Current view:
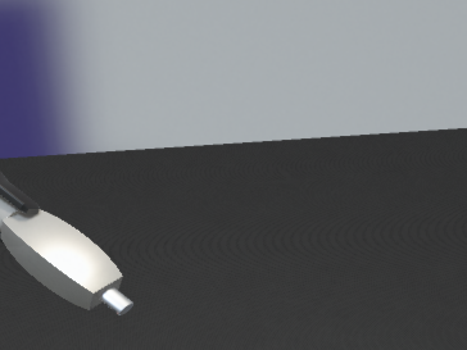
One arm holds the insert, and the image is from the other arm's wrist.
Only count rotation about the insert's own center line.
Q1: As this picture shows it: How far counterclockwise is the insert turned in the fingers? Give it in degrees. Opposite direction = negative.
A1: 21
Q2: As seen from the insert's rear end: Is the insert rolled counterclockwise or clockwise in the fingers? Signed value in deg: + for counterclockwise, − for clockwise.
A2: -21
